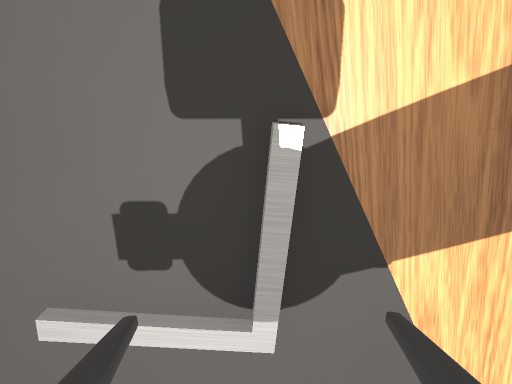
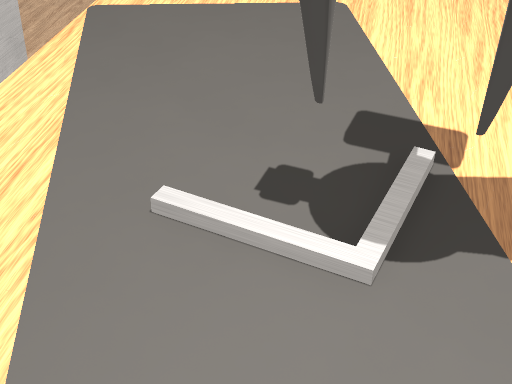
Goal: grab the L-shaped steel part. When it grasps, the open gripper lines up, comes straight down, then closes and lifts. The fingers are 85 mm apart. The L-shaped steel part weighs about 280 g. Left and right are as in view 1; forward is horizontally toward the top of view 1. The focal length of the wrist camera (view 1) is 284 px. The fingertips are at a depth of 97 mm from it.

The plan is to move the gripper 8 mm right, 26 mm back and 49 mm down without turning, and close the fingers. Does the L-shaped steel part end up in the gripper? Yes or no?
No

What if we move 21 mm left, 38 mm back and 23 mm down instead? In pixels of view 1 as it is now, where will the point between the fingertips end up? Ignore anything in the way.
[215, 352]

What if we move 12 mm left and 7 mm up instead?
[225, 334]

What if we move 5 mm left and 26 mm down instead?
[249, 275]

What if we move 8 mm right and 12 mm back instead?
[285, 346]

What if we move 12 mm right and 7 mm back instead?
[297, 333]

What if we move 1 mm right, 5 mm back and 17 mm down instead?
[262, 299]

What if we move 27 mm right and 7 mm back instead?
[339, 334]
